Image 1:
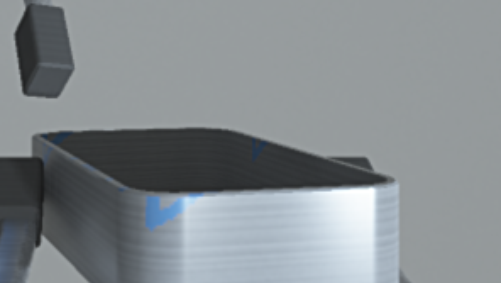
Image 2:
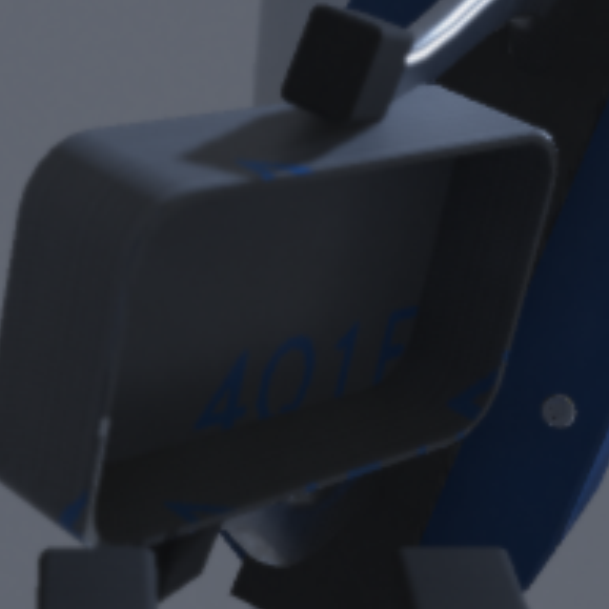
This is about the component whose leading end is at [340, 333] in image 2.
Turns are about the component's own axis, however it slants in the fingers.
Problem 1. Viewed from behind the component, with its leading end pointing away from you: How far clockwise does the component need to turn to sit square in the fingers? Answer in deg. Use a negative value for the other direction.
-14
